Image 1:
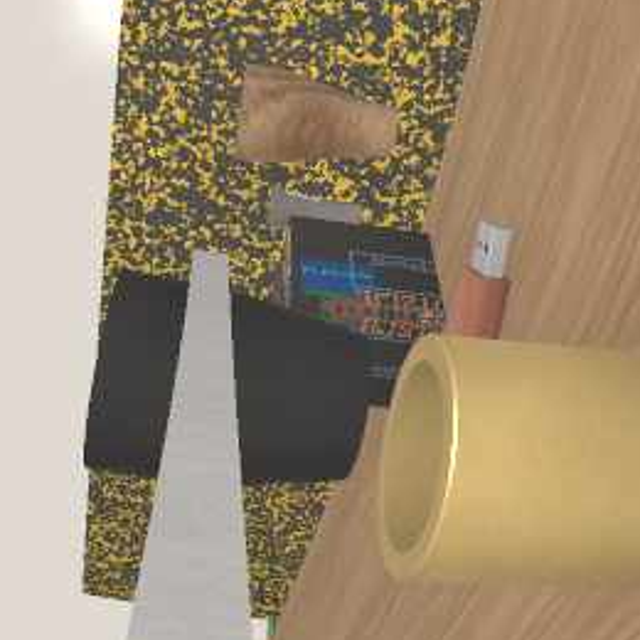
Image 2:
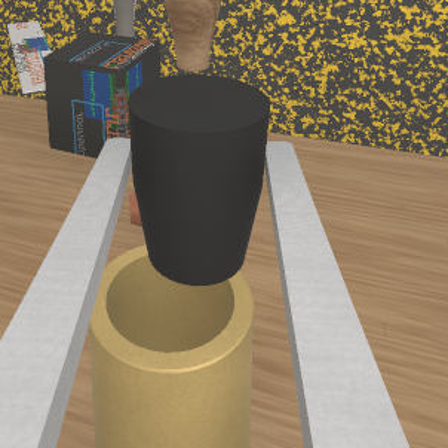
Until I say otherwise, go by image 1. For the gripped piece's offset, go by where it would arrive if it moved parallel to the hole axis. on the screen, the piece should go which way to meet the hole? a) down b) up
a
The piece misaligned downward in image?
No
